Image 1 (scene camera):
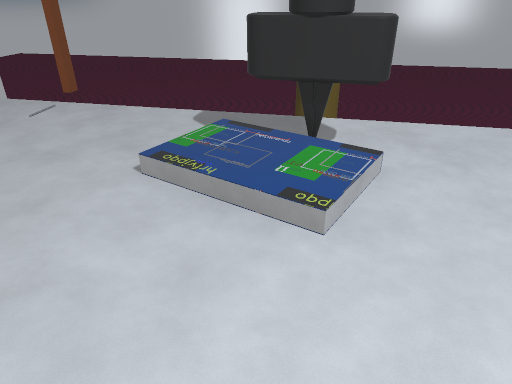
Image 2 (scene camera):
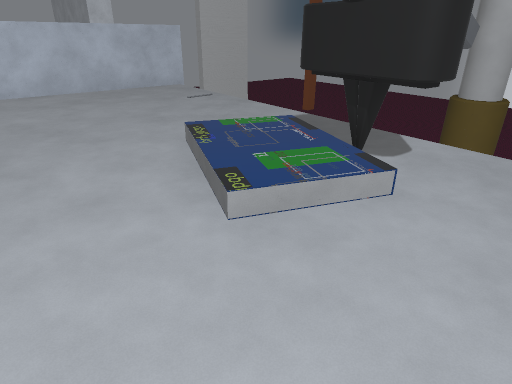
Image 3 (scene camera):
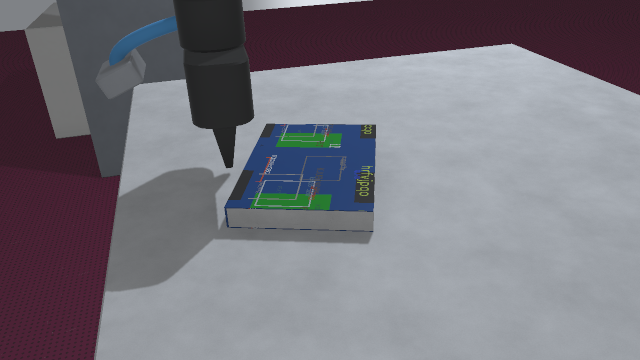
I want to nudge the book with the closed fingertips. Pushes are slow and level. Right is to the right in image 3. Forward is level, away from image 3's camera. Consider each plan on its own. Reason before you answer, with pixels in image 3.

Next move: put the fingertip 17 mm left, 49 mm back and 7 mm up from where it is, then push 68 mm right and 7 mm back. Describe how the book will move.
Center of mass: (311, 169)
Path: (205, 182) to (269, 184)
Looking along the push, its line passes 40 mm right of the center of mass.
Pushing on the right turns it counterclockwise.
Answer: It slides, and turns counterclockwise by about 10° (seen from above).

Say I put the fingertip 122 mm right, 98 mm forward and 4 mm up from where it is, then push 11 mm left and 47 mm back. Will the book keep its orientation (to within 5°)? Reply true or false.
Center of mass: (311, 169)
Path: (334, 127) to (326, 142)
The line of the push goes through the center of mass.
That leaves almost no lever to turn it.
Answer: true

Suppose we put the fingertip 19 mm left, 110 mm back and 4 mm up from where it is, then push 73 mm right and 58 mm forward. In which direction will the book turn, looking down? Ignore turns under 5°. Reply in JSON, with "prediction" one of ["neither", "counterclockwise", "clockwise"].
Center of mass: (311, 169)
Path: (191, 216) to (272, 185)
The line of the push goes through the center of mass.
The fingertip meets that side 44° from head-on, so it slides along it, and the force ends up right of the center of mass.
That turns it counterclockwise.
Answer: {"prediction": "counterclockwise"}

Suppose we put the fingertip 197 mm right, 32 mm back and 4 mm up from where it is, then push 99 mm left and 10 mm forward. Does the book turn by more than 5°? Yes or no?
Center of mass: (311, 169)
Path: (407, 171) to (315, 169)
The line of the push goes through the center of mass.
That leaves almost no lever to turn it.
Answer: No

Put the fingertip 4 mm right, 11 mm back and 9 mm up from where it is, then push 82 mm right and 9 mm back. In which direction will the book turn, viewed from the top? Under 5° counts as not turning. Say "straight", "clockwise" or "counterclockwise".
Center of mass: (311, 169)
Path: (230, 164) to (303, 165)
The line of the push goes through the center of mass.
That leaves almost no lever to turn it.
Answer: straight

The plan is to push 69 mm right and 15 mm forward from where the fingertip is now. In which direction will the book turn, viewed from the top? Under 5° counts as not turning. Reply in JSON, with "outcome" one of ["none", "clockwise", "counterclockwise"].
Center of mass: (311, 169)
Path: (229, 167) to (290, 159)
Looking along the push, its line passes 40 mm left of the center of mass.
Pushing on the left turns it clockwise.
Answer: {"outcome": "clockwise"}
